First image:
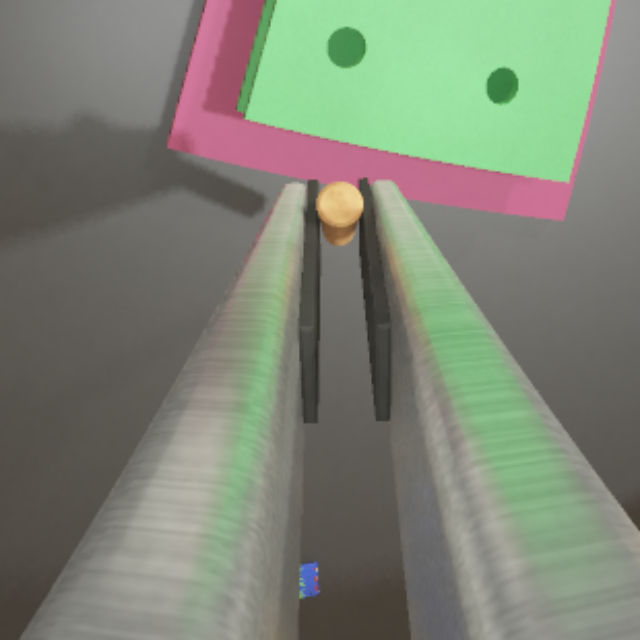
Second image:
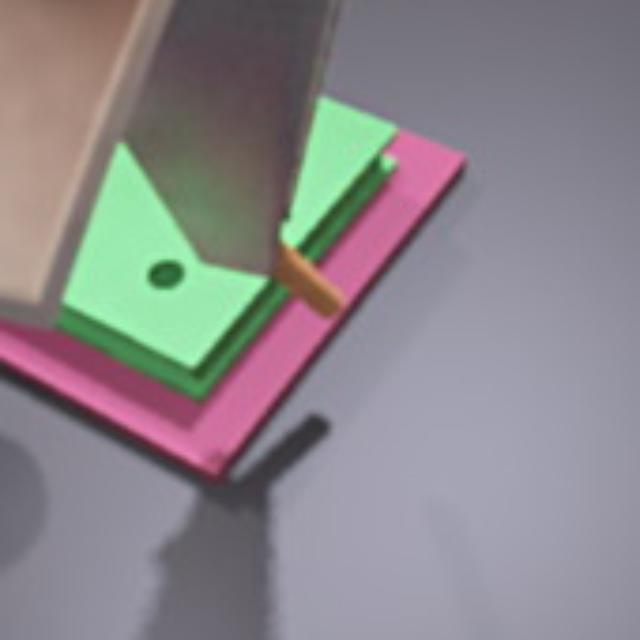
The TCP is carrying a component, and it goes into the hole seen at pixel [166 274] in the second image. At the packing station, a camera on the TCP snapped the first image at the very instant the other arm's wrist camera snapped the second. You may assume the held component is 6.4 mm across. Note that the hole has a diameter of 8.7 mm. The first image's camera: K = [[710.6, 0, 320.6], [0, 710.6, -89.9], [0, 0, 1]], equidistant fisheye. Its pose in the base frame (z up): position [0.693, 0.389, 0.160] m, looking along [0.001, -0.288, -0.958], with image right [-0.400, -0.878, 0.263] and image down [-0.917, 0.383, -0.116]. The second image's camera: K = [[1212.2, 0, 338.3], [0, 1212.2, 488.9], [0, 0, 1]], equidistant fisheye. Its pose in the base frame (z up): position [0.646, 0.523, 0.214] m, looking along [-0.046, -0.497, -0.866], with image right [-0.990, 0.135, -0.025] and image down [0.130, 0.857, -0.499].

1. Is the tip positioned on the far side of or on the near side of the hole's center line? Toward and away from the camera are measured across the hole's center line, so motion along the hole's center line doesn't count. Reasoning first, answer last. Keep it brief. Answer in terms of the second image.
The second image: tip at (331, 306), hole at (166, 274)
The first image: tip at (338, 231), hole at (346, 47)
Let g be the gap along the axis, d the offset away from the second image's camera, and s the offset to the right in the second image
s ≈ 33.0 mm
In the second image it looks -13.2 mm out along the axis: 0.66 g + 0.75 d - 0.07 s = -13.2
In the first image it looks 37.8 mm across the axis (down is positive): -0.63 d + 0.78 s = 37.8
Solving: g = 5.3 mm, d = -19.1 mm
Final answer: Near side

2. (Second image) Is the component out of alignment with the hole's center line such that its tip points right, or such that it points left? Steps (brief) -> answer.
Tip at (331, 306)
10 mm back along its center line: (306, 284)
If it were straight, that would be at (330, 274)
The difference has a component of 24.1 px left
At about 5.15 px/mm, that's 24.1 / 5.15 = 4.7 mm
Its back end leans asin(4.7 / 10) = 28° that way, so its tip points right
Final answer: Right

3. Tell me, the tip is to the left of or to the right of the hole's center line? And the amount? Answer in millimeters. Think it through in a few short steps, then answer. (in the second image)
Tip at (331, 306), hole at (166, 274)
Gap along the axis ≈ 5.6 mm
Pushed straight in, it lands at (332, 323)
Its miss has a component of 158.3 px right
Scale that way ≈ 4.8 px/mm
Offset = 158.3 / 4.8 = 33.0 mm
Final answer: Right, 33.0 mm

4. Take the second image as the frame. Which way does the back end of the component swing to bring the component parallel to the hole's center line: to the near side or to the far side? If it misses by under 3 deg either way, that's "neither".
Far side
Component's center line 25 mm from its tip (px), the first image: (339, 220)
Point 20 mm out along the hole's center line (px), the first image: (379, 55)
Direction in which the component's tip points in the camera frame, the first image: [0.02, 0.50, 0.87]
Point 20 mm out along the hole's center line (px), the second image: (152, 211)
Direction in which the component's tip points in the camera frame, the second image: [0.47, 0.31, 0.82]
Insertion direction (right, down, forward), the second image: [0.03, 0.50, 0.87]
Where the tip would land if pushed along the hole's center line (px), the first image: (330, 223)

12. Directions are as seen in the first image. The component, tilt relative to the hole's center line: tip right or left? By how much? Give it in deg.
Right, 15 deg

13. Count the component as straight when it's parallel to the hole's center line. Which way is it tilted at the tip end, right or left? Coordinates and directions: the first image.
right
